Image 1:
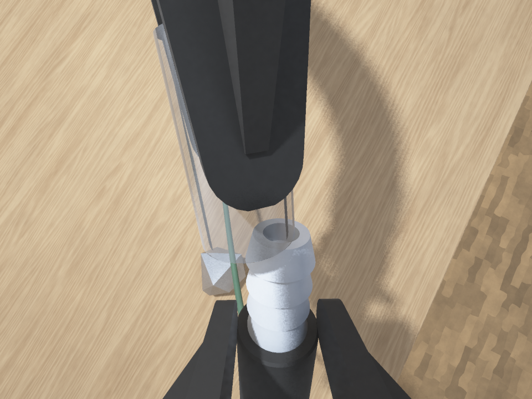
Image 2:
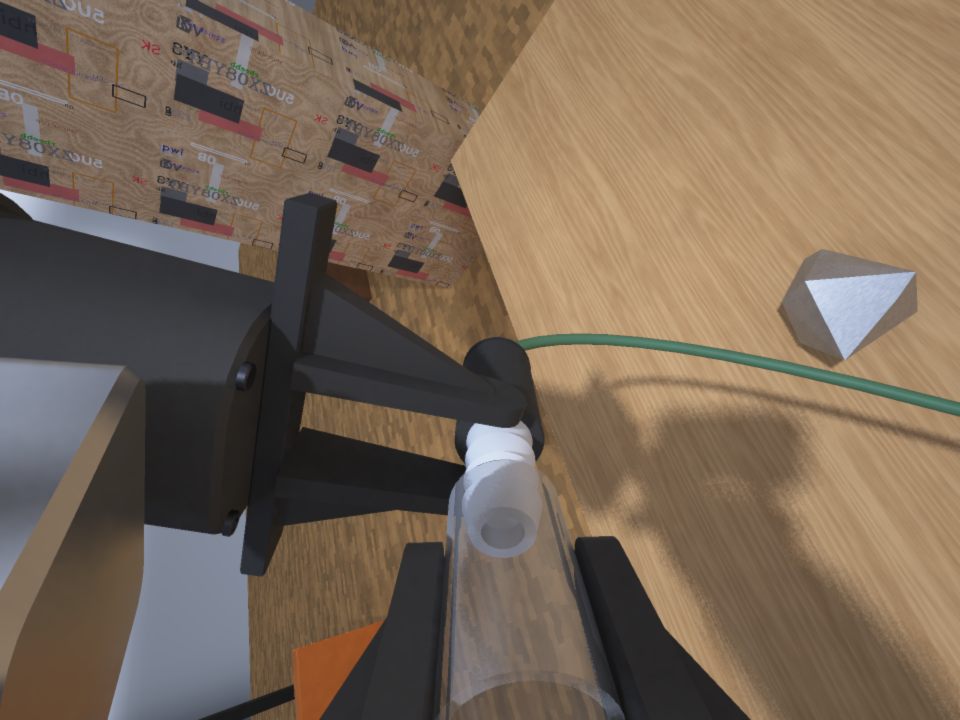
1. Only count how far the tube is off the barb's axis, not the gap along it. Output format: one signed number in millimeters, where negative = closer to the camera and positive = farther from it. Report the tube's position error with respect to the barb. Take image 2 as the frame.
-7.6

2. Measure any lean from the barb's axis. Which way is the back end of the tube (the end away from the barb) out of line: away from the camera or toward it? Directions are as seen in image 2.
Toward it

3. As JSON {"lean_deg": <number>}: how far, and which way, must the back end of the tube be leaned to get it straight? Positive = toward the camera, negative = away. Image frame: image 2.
{"lean_deg": -5}

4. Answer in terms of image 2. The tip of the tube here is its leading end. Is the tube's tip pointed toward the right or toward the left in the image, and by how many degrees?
Toward the left, 2°
